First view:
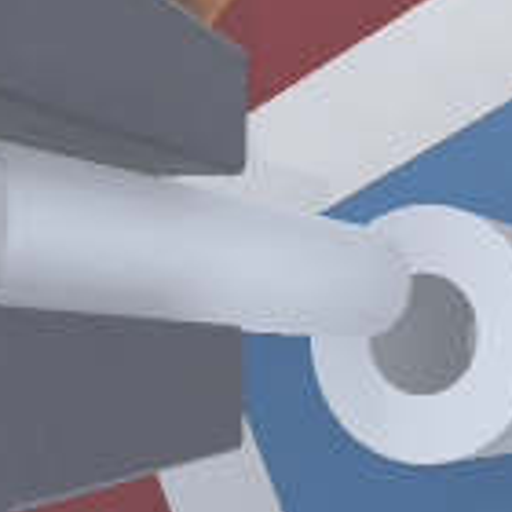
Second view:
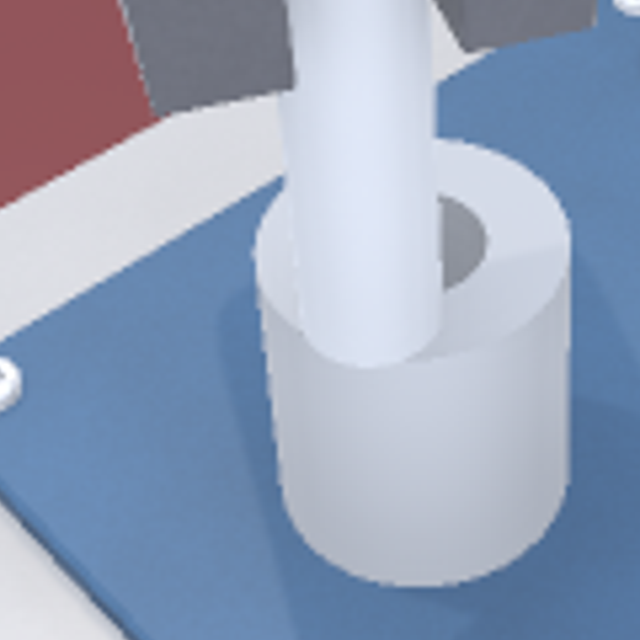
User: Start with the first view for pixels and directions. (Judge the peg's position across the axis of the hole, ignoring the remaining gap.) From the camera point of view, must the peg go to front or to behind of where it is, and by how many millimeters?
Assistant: To front, 7.4 mm
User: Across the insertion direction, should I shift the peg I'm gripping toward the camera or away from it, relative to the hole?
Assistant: I should shift it toward the camera.
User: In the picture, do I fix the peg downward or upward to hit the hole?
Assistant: Fix it downward in the picture.
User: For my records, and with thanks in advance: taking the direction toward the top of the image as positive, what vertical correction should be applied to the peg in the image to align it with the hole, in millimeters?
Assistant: -4.4 mm
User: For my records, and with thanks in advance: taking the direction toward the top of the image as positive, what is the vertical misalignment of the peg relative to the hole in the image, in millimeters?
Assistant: +4.4 mm
